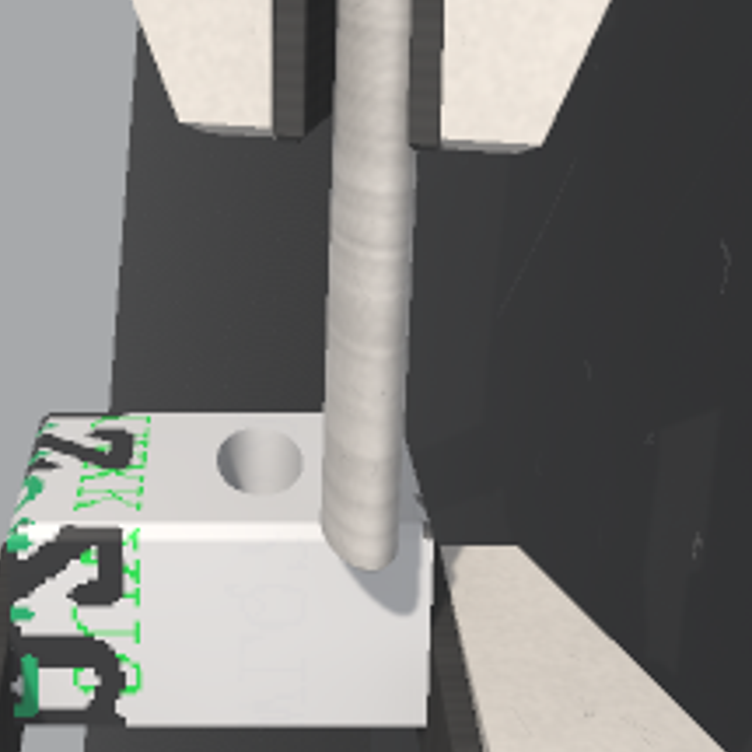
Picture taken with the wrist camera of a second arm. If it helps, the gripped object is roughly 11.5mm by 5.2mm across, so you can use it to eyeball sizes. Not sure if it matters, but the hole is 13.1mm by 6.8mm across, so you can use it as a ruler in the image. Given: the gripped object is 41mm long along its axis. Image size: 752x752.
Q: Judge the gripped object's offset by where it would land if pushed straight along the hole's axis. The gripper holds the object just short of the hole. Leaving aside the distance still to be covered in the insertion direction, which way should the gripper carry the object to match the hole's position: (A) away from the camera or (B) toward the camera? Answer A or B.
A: A

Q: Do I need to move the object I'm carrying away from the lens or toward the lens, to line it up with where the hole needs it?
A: I need to move it away from the lens.

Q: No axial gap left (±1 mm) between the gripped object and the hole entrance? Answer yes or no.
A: Yes
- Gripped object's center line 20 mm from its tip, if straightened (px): (365, 265)

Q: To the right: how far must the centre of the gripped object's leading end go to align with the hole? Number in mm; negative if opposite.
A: -7.5

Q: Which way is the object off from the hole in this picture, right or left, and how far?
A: Right, 7.5 mm
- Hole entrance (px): (259, 459)
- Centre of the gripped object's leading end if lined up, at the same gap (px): (259, 457)

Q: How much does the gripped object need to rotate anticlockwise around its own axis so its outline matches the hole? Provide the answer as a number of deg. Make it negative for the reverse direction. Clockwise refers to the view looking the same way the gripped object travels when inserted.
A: -5

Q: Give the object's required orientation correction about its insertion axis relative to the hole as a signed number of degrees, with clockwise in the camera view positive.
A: 5°
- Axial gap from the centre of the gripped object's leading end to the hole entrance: 0.2 mm

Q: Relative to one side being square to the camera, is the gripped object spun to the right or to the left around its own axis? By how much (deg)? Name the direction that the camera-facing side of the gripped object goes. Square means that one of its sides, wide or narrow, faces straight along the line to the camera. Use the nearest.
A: Right, 11°
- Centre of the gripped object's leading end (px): (358, 536)
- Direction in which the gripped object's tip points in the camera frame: [-0.01, 0.96, 0.27]

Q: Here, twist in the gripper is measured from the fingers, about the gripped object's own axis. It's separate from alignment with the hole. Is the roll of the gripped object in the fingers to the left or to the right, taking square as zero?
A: Right
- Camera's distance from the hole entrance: 12.7 cm
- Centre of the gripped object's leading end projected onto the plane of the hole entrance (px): (358, 538)
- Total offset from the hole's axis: 15.2 mm
